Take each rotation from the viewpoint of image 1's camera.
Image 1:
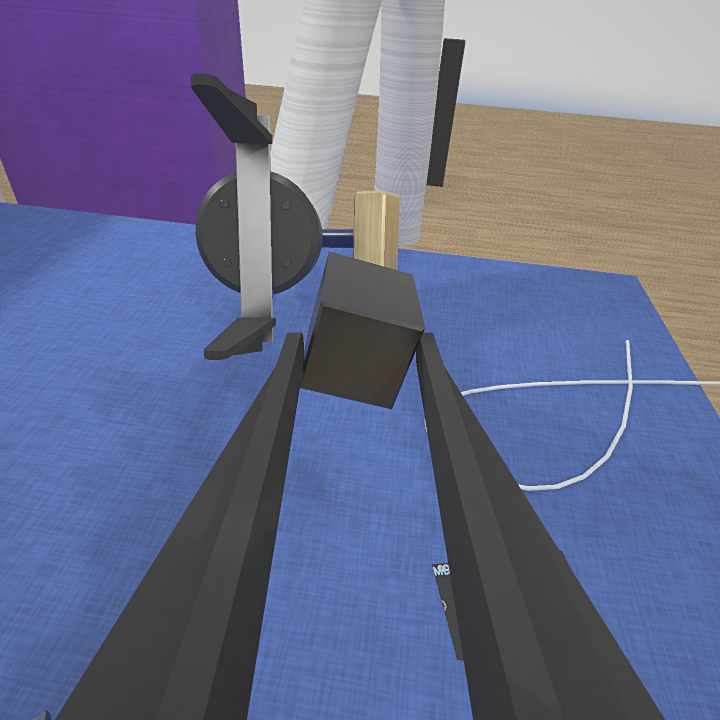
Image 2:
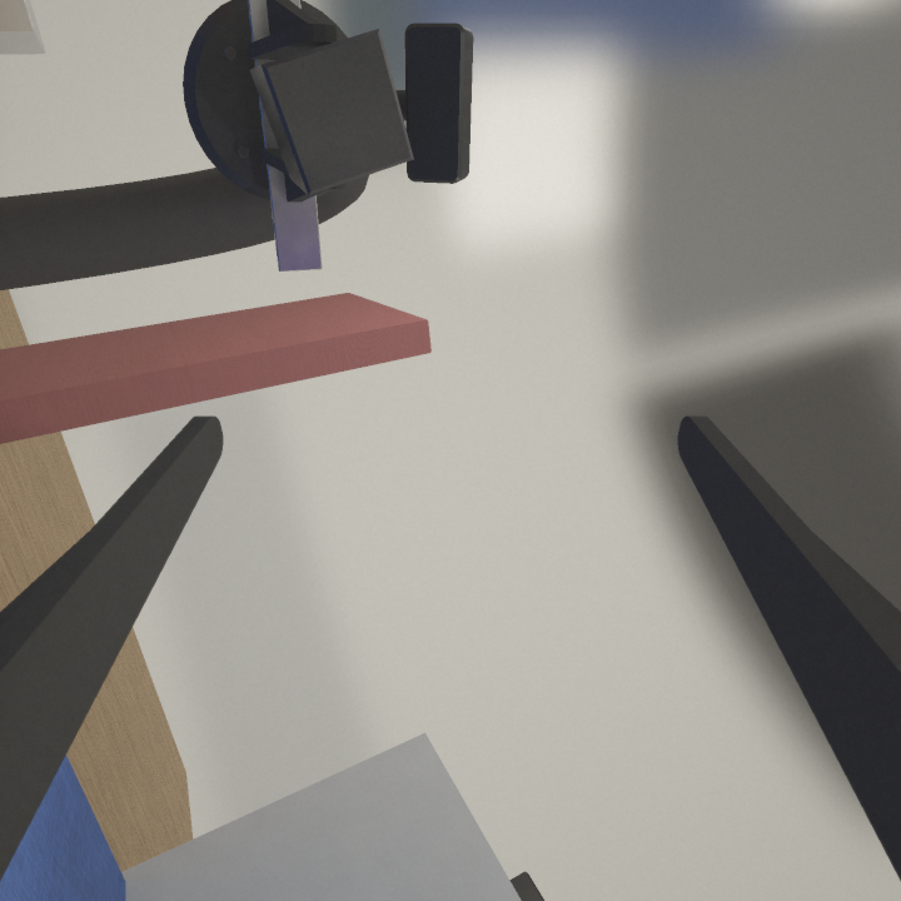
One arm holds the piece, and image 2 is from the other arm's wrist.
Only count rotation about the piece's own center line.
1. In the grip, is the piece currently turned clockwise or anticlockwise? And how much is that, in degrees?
16° clockwise
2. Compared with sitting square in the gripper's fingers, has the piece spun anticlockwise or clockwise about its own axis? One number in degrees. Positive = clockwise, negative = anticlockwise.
16
